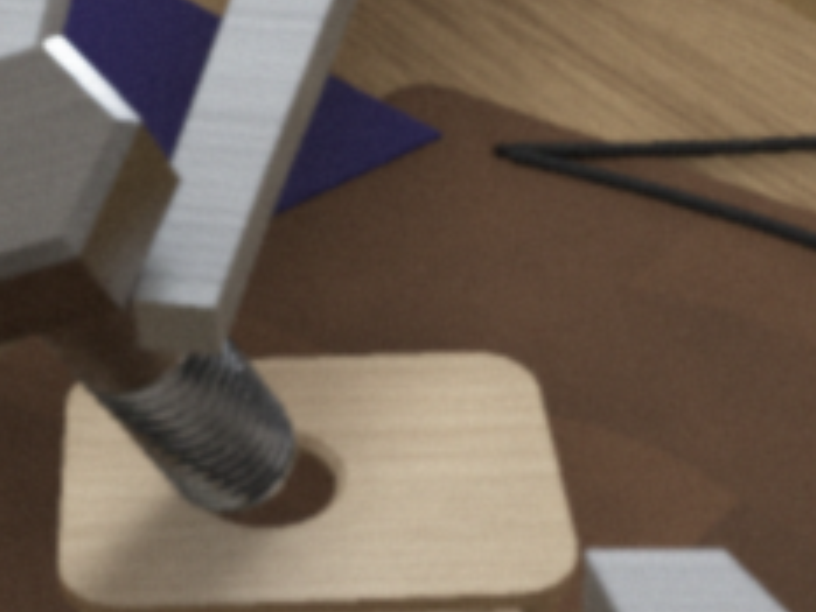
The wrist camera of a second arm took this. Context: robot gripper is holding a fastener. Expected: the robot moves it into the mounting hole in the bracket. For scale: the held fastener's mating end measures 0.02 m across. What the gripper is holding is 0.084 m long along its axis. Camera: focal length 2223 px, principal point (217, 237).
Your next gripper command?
Tilt the fastener's upper end 18.7 degrees to the right and 26.0 degrees away from the viewer, pivoting on its bottom. Shift the fastener 0.0047 m to the right and 0.0039 m away from the viewer. Then slide it straight in.
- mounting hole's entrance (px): (267, 476)
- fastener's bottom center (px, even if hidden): (235, 454)
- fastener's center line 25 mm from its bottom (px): (173, 379)
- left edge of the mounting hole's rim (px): (197, 477)
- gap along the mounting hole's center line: 0.0074 m
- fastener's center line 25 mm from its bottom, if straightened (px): (231, 313)
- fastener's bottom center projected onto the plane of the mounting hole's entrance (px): (236, 493)
